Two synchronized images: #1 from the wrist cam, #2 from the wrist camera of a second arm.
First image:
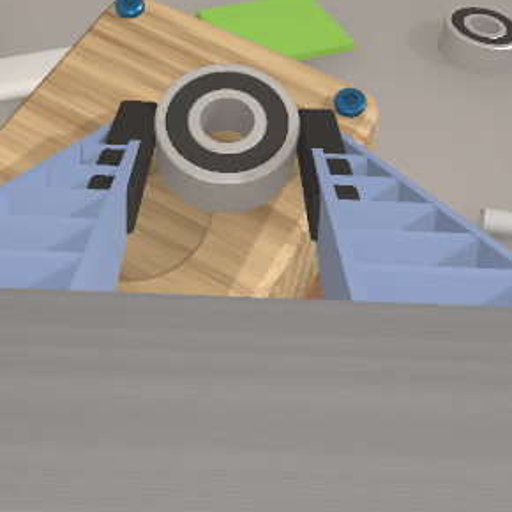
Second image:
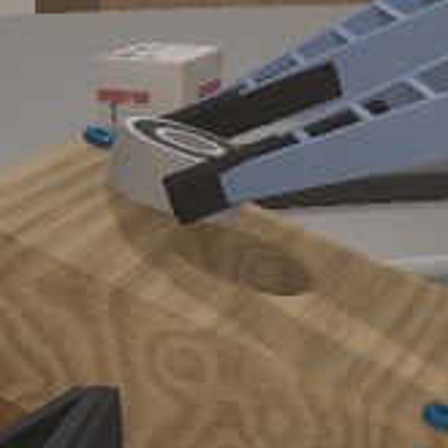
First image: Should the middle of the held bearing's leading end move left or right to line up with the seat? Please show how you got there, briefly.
Leading end at (225, 152), seat at (136, 209)
Gap along the axis ≈ 1.7 mm
Pushed straight in, it lands at (226, 157)
Its miss has a component of 99.9 px right
Scale that way ≈ 5.67 px/mm
Offset = 99.9 / 5.67 = 17.6 mm
=> left
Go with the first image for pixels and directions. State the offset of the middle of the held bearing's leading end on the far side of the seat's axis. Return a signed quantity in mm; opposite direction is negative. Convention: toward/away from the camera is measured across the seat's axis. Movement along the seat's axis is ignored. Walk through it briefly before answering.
The first image: leading end at (225, 152), seat at (136, 209)
The second image: leading end at (173, 195), seat at (242, 255)
Let g be the gap along the axis, d the offset away from the first image's camera, and s the offset to the right in the first image
s ≈ 17.6 mm
In the first image it looks 4.7 mm out along the axis: 0.51 g + 0.85 d - 0.09 s = 4.7
In the second image it looks 5.6 mm out along the axis: 0.93 g - 0.21 d + 0.3 s = 5.6
Solving: g = 1.8 mm, d = 6.3 mm
=> 6.3
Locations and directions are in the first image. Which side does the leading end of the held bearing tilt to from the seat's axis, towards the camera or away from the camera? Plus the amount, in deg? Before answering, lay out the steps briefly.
If it were straight, the held bearing would be seen about 33° from end-on
It's seen about 32° from end-on
Its rear end leans 33 - 32 = 1° towards the camera, so its leading end points away from the camera
=> away, 1°
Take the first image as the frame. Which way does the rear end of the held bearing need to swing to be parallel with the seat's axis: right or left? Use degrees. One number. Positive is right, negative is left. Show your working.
Leading end at (225, 152)
10 mm back along its center line: (227, 120)
If it were straight, that would be at (221, 120)
The difference has a component of 5.9 px right
At about 5.87 px/mm, that's 5.9 / 5.87 = 1.0 mm
Its rear end leans asin(1.0 / 10) = 6° that way, so its leading end points left
=> -6
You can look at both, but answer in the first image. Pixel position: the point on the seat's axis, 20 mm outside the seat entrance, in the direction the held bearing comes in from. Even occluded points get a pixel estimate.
(116, 147)
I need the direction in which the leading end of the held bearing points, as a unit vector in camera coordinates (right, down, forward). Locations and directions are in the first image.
[-0.05, 0.59, 0.81]
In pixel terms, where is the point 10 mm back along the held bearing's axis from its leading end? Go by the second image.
(190, 141)
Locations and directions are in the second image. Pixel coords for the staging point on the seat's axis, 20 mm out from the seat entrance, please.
(282, 148)
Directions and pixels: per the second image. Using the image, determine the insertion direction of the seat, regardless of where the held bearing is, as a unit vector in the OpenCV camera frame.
[-0.38, 0.87, 0.31]
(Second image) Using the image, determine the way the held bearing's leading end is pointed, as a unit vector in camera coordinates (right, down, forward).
[-0.35, 0.91, 0.22]
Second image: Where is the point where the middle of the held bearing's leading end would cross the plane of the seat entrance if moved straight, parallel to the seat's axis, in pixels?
(169, 203)
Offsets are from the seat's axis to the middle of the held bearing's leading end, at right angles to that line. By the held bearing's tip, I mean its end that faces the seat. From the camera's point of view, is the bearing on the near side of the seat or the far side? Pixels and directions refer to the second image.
The far side.
